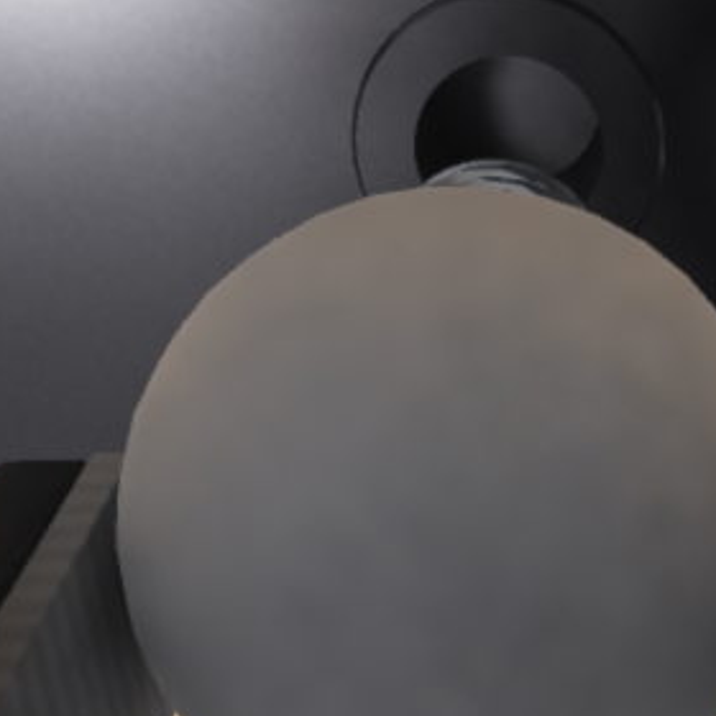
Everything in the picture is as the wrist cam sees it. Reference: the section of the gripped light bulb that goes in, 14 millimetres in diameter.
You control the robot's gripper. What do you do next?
It's lined up and straight, so guide it straight in.
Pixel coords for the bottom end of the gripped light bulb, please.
[496, 259]
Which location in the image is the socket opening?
[508, 150]
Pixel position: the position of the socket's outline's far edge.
[497, 239]
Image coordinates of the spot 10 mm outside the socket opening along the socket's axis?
[503, 193]
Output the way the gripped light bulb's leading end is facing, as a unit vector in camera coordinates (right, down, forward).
[-0.03, -0.49, 0.87]
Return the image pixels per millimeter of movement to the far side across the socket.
12.7
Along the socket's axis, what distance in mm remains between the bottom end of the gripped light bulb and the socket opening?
22 mm
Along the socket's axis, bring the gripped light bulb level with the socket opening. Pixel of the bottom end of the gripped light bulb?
[510, 152]
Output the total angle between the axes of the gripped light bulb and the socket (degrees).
0°
